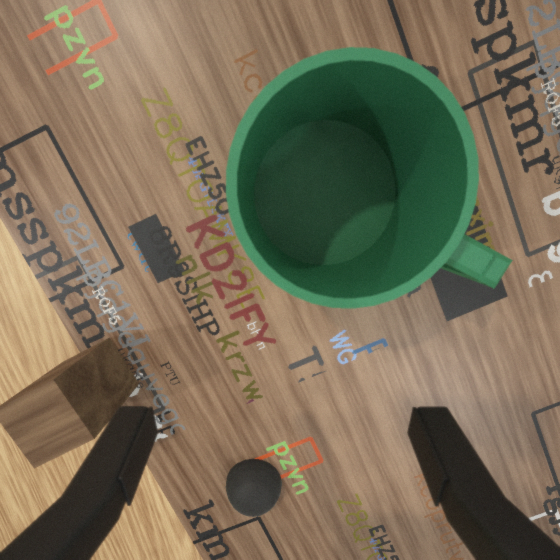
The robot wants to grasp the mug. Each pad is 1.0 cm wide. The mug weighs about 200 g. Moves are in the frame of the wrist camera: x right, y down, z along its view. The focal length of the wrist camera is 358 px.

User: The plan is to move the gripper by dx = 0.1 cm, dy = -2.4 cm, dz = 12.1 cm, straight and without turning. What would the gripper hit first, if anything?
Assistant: The table

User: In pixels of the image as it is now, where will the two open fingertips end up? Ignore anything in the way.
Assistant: (225, 302) and (338, 302)

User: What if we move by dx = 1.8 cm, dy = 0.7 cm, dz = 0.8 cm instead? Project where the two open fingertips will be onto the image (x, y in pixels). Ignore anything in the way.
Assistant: (227, 433) and (463, 434)

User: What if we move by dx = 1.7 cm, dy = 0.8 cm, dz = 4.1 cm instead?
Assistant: (236, 397) and (414, 398)

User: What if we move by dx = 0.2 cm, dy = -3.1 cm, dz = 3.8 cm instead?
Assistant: (195, 298) and (377, 298)

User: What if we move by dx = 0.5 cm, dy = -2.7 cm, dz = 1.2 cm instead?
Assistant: (184, 317) and (410, 317)
